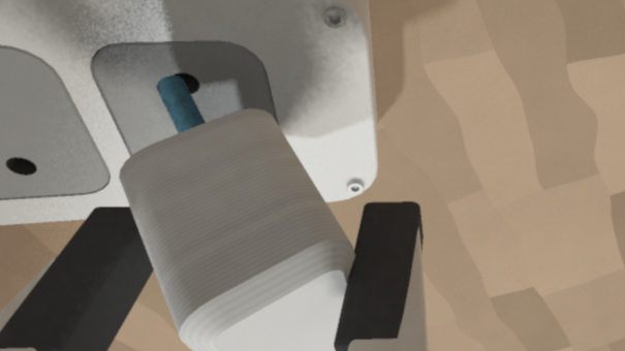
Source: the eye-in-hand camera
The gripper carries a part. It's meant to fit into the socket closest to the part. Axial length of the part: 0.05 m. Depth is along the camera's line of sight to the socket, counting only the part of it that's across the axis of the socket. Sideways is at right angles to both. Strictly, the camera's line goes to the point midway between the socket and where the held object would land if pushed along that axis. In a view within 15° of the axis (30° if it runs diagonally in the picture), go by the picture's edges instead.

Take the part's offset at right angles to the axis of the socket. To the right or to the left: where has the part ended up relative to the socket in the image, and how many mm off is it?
To the left, 1.9 mm
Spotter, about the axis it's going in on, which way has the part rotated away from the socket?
Counterclockwise
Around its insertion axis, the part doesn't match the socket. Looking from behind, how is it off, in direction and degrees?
Counter-clockwise by 4°
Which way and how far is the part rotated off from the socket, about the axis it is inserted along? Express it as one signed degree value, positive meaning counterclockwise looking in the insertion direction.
+4°
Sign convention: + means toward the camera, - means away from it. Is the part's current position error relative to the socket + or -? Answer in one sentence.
The error is +.
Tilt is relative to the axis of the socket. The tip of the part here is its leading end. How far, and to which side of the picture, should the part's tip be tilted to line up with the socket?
29° to the right
